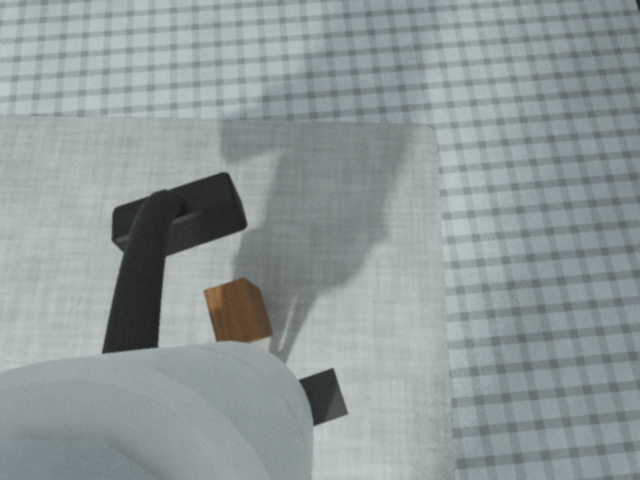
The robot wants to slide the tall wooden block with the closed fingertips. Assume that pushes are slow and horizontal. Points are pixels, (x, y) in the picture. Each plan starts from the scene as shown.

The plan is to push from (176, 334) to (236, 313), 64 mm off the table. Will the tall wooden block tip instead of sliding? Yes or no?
Yes

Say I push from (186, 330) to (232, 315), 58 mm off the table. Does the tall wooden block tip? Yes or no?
Yes

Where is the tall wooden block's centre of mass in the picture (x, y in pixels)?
(242, 315)
